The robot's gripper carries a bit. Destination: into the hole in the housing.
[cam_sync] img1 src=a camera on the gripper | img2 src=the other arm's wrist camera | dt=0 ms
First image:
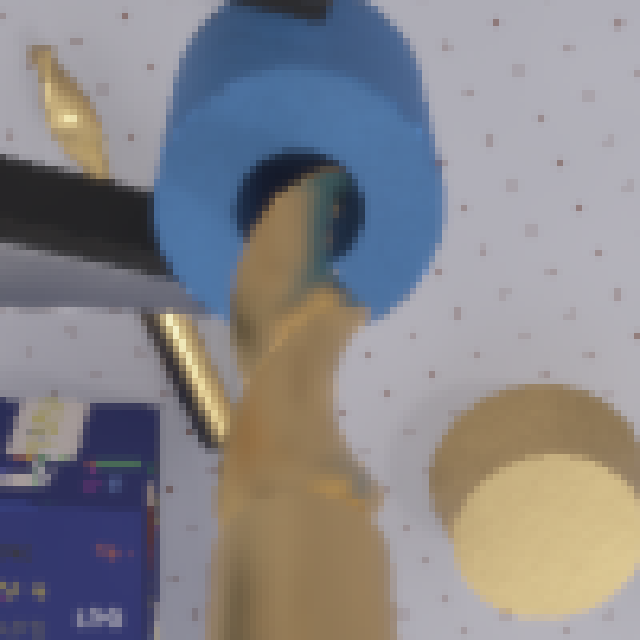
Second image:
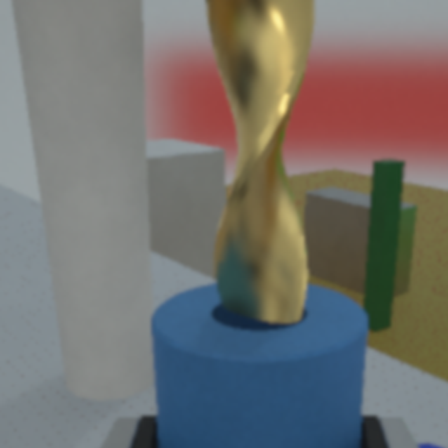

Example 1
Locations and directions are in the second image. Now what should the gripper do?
It's lined up and straight, so slide it straight in.
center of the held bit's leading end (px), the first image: (299, 213)
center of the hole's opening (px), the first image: (299, 211)
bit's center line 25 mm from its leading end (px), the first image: (300, 341)
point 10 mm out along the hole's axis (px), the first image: (300, 258)
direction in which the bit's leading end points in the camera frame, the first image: [-0.04, -0.49, 0.87]
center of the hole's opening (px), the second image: (259, 312)
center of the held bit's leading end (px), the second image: (260, 311)
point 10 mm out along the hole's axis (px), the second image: (259, 227)
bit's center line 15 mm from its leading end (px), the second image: (260, 180)
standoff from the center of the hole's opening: 0.1 mm
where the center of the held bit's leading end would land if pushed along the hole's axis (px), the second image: (260, 312)
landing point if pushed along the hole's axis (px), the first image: (299, 212)
